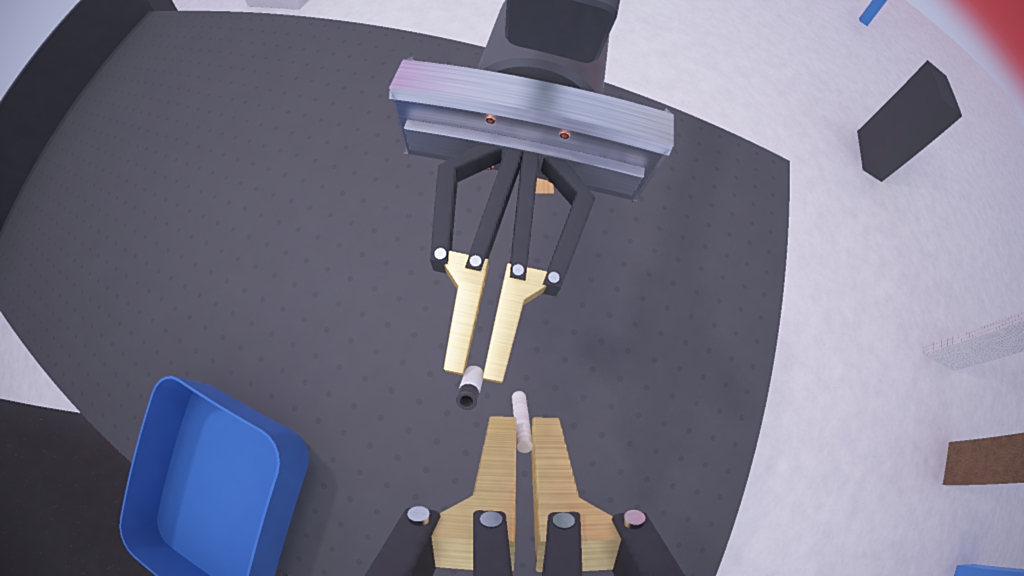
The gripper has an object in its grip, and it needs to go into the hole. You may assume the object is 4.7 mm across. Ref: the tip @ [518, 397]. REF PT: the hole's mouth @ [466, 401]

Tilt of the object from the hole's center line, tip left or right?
left
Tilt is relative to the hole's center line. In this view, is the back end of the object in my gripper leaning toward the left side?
No
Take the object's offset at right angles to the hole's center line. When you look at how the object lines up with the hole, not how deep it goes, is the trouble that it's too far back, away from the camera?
No
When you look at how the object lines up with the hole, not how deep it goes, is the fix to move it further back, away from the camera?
Yes
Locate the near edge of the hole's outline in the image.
[467, 395]
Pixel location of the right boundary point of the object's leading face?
[525, 397]
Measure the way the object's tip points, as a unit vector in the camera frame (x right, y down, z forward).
[-0.05, -0.26, 0.96]
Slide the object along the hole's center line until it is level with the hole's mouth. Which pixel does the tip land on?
[519, 387]
